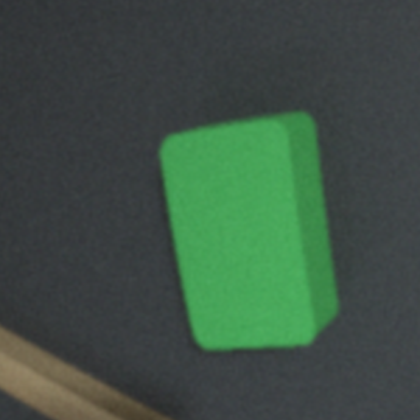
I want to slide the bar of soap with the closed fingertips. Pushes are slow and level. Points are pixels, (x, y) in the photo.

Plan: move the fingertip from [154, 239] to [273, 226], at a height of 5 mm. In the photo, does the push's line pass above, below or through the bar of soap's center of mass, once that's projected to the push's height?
Through it

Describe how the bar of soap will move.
It slides along with almost no turn.
